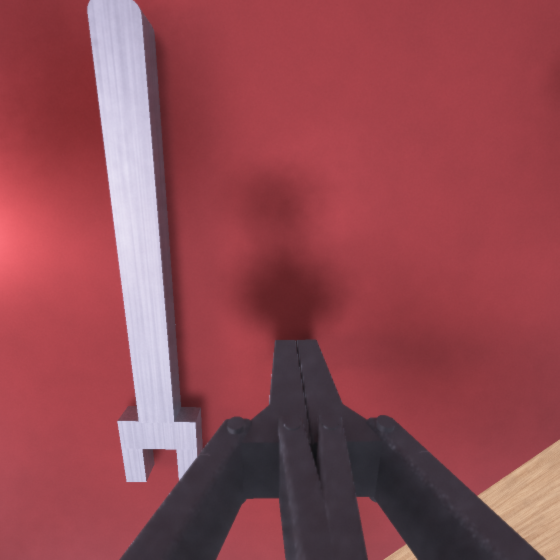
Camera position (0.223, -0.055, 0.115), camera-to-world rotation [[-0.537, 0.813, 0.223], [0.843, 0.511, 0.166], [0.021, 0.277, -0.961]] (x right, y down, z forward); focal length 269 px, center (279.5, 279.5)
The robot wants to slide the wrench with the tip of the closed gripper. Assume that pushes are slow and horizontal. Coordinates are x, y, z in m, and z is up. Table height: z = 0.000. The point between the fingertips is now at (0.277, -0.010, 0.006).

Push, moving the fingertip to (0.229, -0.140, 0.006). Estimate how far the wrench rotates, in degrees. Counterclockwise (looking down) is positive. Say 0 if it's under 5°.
17
